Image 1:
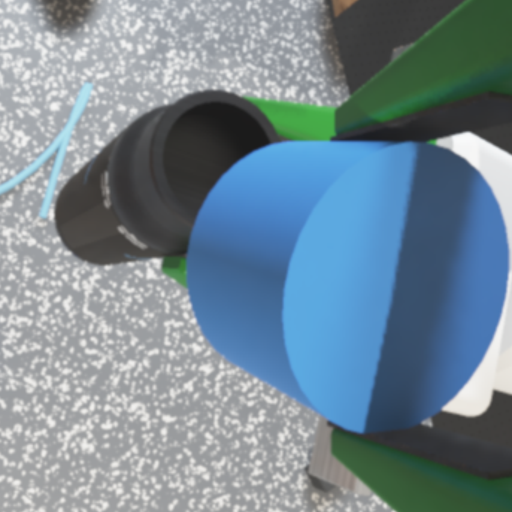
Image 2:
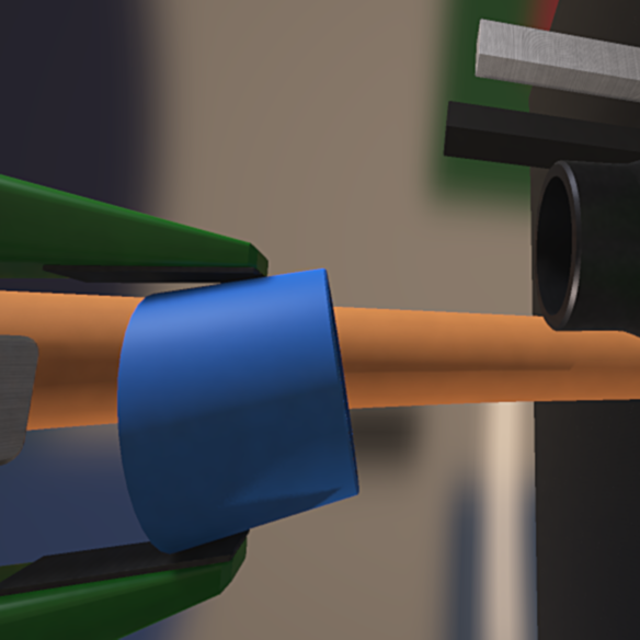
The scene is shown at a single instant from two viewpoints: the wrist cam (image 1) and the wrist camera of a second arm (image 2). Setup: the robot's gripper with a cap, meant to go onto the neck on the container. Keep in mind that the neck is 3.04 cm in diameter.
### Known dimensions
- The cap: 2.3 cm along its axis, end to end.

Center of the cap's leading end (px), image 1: (289, 260)
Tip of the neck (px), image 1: (220, 161)
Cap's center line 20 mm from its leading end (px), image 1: (387, 287)
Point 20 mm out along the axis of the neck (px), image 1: (265, 140)
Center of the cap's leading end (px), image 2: (342, 376)
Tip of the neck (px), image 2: (551, 245)
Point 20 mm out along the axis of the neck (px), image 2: (438, 242)
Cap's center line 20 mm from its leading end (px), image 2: (198, 409)
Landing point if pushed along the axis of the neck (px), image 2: (550, 371)
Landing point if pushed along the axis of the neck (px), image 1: (204, 267)
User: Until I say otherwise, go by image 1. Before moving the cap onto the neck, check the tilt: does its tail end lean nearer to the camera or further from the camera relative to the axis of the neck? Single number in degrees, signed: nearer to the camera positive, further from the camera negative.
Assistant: -4
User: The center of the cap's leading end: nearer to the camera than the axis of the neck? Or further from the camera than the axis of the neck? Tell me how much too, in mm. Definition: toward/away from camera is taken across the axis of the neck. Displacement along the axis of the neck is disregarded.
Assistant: Nearer, 10 mm
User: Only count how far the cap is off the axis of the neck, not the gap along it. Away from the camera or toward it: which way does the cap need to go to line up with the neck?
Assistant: away
